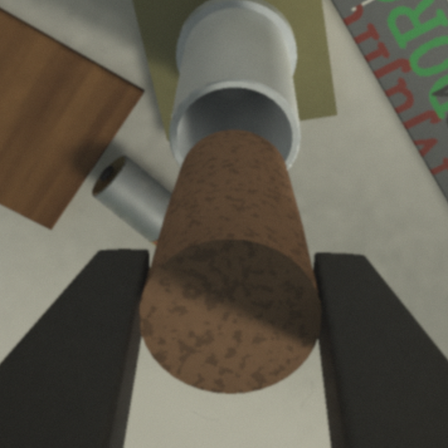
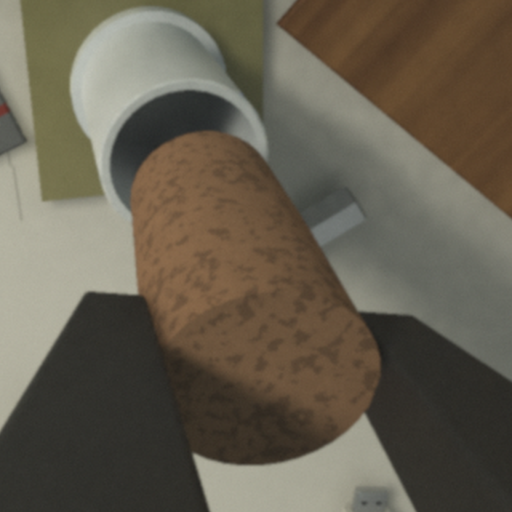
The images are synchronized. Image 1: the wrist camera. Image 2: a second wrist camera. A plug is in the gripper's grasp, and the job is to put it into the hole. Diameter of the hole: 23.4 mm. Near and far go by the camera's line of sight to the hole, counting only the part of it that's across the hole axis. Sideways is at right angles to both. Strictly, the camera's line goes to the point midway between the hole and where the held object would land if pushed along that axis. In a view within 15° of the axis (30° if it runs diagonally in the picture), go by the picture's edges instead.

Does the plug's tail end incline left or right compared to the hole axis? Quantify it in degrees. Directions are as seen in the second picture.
left, 4°
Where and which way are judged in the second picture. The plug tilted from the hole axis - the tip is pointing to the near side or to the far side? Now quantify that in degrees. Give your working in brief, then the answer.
If it were straight, the plug would be seen about 25° from end-on
It's seen about 31° from end-on
Its tail end leans 31 - 25 = 6° to the far side, so its tip points to the near side
Answer: near side, 6°
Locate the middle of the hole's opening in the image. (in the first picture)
(234, 138)
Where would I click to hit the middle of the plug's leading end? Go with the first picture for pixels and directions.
(233, 180)
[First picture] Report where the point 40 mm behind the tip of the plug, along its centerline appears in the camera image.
(230, 316)
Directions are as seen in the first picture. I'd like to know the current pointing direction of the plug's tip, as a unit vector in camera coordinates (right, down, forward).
[0.00, -0.30, 0.95]
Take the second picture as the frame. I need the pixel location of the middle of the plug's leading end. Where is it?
(201, 195)
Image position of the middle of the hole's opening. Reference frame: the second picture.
(183, 162)
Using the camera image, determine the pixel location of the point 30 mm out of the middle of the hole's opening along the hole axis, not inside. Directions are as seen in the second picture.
(222, 243)
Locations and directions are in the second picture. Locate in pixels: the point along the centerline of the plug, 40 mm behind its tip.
(263, 380)
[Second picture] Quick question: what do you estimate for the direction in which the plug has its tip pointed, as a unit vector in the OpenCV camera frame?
[0.01, -0.53, 0.85]
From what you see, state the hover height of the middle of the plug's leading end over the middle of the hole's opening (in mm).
14.6 mm
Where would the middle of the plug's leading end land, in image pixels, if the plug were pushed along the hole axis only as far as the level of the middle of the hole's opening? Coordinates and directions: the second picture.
(184, 160)
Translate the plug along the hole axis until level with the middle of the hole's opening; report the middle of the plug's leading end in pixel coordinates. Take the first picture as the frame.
(234, 140)
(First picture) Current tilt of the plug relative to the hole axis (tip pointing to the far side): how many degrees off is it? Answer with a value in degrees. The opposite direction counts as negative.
+7
